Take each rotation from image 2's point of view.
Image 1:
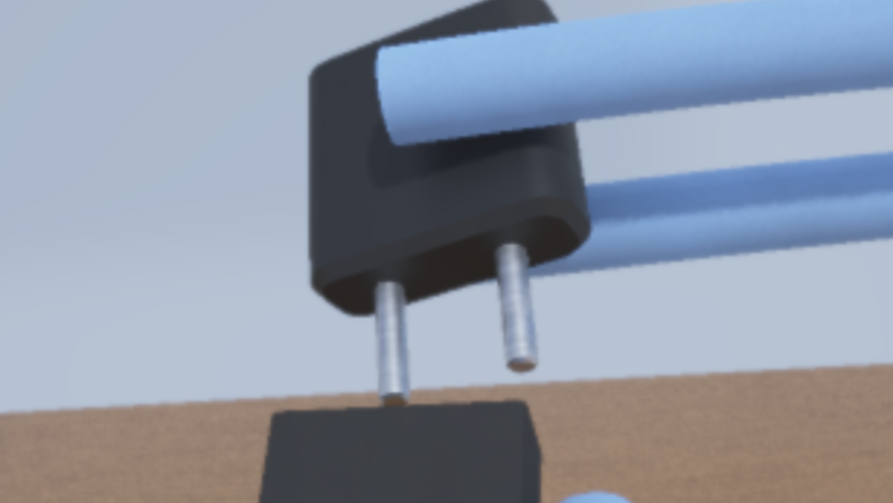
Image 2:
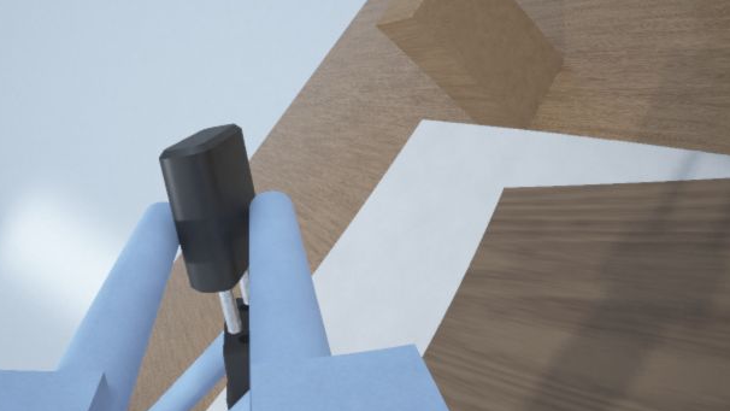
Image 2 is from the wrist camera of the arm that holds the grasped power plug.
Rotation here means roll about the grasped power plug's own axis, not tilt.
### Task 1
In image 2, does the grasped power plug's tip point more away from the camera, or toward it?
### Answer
Away
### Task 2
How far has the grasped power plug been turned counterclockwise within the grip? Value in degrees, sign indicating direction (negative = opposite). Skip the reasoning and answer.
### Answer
-14
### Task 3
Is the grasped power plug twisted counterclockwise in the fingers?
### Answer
No
